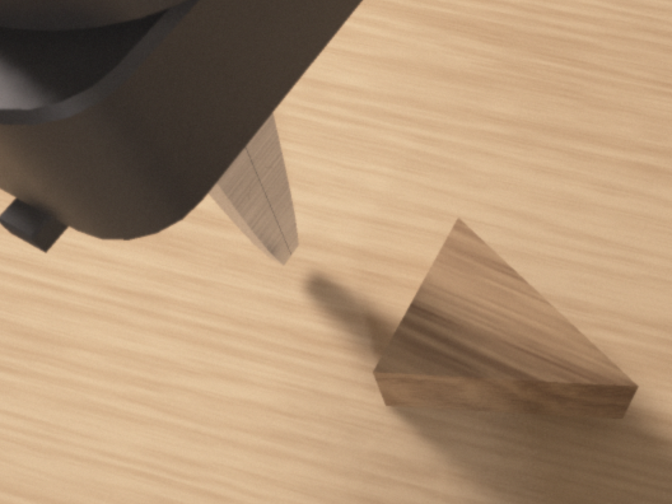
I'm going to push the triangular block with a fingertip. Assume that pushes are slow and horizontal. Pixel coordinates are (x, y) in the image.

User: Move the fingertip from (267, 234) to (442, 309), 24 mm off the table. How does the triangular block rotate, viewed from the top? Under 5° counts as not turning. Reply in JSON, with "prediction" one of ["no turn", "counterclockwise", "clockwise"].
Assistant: {"prediction": "no turn"}
